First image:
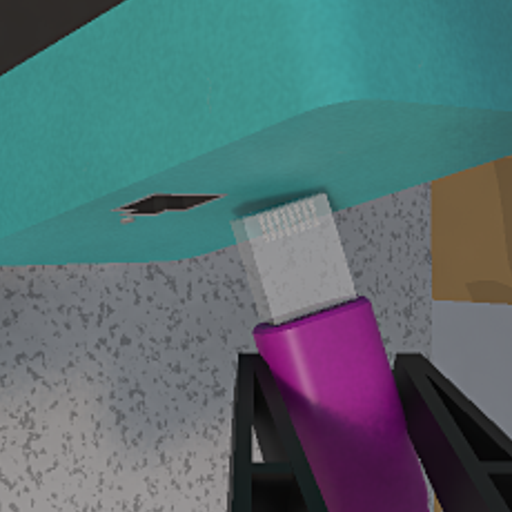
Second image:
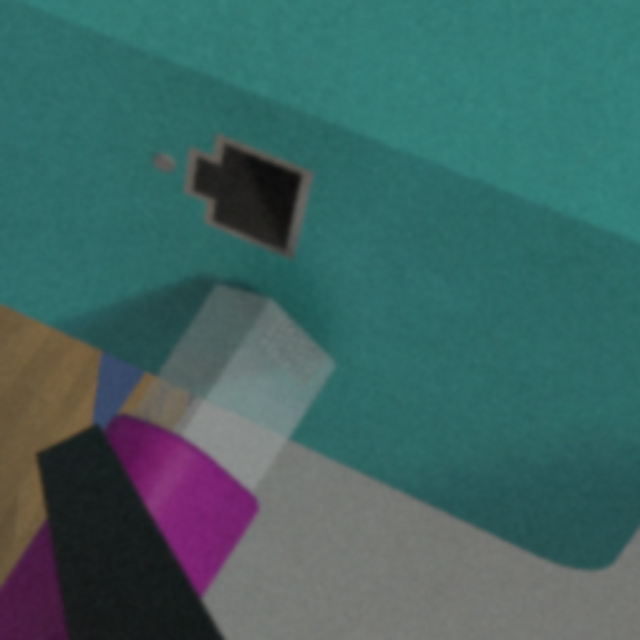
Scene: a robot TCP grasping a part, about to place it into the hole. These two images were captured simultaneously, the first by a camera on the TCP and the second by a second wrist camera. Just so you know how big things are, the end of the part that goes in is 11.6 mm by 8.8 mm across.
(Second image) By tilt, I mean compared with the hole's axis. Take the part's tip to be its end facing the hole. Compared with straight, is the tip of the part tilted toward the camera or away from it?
The tip is tilted 14° toward the camera.
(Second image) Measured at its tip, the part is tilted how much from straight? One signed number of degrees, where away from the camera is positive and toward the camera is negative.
-14°
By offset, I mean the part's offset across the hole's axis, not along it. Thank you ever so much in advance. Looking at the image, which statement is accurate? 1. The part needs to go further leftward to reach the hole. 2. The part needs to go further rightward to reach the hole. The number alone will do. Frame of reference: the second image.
1
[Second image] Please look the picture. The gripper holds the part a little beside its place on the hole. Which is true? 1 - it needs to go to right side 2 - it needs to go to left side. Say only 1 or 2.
2
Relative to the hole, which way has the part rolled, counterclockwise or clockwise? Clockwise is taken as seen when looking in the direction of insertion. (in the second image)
Counterclockwise
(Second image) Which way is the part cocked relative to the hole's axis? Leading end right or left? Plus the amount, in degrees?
Right, 1 deg
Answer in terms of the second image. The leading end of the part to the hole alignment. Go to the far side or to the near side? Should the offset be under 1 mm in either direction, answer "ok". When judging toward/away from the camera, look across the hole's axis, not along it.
Near side
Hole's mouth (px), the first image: [170, 202]
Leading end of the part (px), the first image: [276, 205]
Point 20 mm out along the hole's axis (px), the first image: [196, 353]
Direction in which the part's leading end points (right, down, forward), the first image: [-0.31, -0.95, -0.06]
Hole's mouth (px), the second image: [255, 198]
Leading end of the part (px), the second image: [278, 322]
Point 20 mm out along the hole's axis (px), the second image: [139, 376]
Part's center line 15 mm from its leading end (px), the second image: [188, 458]
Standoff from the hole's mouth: 1.6 mm
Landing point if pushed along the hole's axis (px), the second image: [286, 309]
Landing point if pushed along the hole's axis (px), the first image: [274, 194]
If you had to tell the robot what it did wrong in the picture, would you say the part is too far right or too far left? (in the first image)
I'd say it's too far right.
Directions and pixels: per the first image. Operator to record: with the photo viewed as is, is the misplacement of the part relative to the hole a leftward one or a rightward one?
Rightward
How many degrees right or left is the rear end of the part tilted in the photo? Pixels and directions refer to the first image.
7° right.
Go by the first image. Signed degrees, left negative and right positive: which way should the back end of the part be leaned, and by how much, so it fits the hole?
-7°
